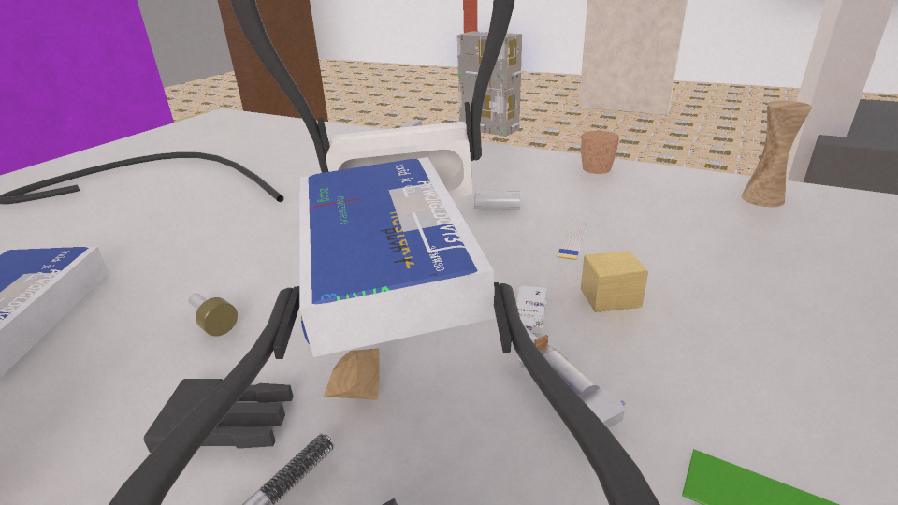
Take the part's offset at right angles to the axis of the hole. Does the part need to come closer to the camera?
Yes.

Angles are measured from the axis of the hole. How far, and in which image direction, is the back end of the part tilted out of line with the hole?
11° to the right

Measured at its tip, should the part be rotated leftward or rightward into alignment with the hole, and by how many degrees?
Rightward, 11°

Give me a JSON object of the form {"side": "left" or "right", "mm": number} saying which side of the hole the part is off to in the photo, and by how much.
{"side": "left", "mm": 15.0}

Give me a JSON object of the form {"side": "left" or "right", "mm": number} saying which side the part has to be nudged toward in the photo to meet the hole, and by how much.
{"side": "right", "mm": 15.0}

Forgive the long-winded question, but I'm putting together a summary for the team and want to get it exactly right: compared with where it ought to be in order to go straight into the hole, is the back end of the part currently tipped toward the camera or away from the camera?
Toward

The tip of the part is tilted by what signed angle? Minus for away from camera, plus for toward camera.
-3°

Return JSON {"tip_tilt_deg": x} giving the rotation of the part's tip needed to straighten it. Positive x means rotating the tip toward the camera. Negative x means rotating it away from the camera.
{"tip_tilt_deg": 3}

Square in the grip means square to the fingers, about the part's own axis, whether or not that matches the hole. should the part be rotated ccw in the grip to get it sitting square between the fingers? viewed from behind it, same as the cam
no
